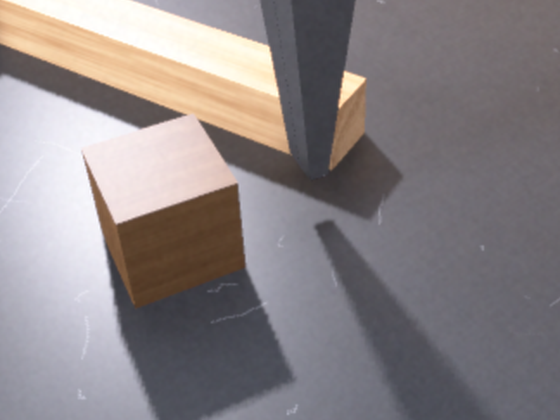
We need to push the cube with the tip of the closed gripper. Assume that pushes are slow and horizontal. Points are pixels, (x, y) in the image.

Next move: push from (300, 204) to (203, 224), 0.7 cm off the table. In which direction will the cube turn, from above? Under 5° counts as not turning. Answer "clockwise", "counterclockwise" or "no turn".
no turn
